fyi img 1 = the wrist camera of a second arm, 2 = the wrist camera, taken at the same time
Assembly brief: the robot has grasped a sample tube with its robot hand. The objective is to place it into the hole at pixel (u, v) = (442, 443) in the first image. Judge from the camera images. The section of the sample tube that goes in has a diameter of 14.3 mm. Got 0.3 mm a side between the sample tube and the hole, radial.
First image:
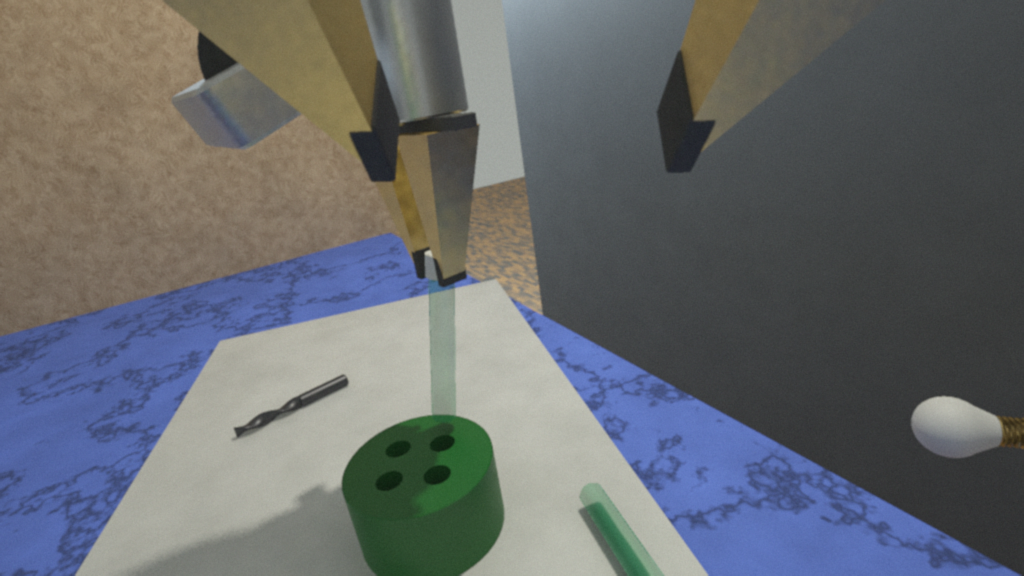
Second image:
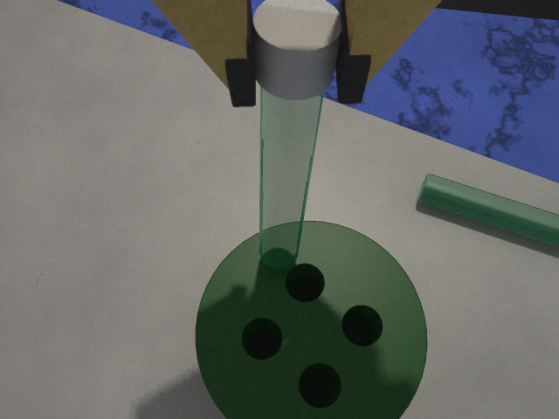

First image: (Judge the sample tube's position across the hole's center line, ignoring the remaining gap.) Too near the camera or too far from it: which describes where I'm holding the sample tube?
Too far from it.
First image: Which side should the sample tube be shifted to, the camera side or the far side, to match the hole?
The camera side, 13 mm.
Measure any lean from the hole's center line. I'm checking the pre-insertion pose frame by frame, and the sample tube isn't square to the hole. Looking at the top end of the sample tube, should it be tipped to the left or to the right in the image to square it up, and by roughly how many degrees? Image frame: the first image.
To the left, about 10°
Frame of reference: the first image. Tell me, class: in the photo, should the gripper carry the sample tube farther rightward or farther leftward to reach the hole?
It should carry it farther leftward.
